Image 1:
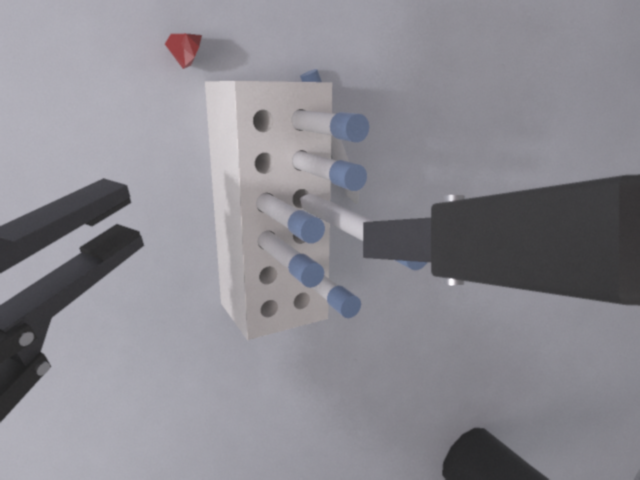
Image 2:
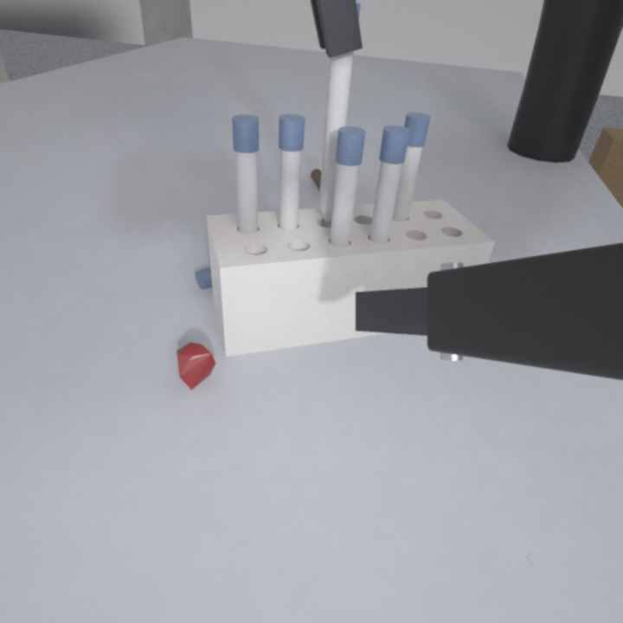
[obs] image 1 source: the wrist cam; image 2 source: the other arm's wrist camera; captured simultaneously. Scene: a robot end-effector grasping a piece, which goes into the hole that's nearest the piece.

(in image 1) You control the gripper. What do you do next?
It's lined up and straight, so slide it straight in.
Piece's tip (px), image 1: (302, 199)
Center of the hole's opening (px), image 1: (301, 198)
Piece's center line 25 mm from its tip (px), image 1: (326, 210)
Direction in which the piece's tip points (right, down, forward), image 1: [-0.48, -0.29, 0.83]
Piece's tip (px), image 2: (327, 220)
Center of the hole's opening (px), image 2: (326, 222)
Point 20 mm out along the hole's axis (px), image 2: (330, 183)
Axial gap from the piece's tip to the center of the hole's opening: 1.2 mm
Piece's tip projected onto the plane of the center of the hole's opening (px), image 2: (326, 222)
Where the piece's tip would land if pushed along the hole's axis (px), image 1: (301, 198)
